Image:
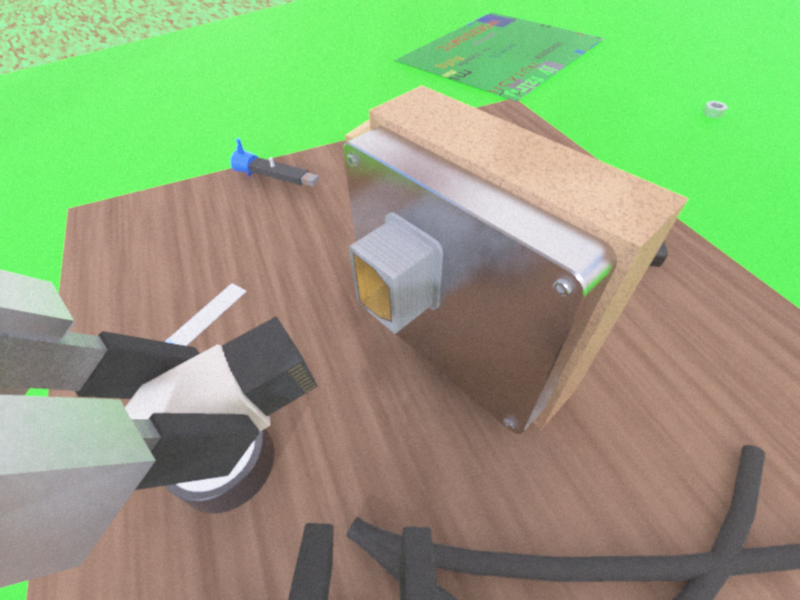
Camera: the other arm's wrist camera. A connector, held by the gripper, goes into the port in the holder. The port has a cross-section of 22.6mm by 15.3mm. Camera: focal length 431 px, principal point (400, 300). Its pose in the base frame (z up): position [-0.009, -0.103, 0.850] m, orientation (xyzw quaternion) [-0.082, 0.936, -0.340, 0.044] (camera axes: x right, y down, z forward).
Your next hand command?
Swing the connector's rear end 6° toward the bottom of the picture and 13° nearer to the camera, pivoting on its tip. Shift the connector 2.6 mm toward the top of the picture and 2.8 mm further from the camera. Then guide it straight in.
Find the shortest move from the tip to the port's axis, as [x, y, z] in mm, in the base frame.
[3.0, -2.1, -0.8]
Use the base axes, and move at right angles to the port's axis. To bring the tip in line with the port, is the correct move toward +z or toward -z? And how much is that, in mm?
0.8 mm -z
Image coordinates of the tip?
(299, 355)
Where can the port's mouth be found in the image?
(373, 291)
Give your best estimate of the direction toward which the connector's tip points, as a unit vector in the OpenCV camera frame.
[0.85, -0.48, 0.22]
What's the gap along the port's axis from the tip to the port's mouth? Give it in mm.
30.6 mm
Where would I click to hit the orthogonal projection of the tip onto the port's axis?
(292, 348)
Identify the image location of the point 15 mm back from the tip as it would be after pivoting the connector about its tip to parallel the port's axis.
(253, 388)
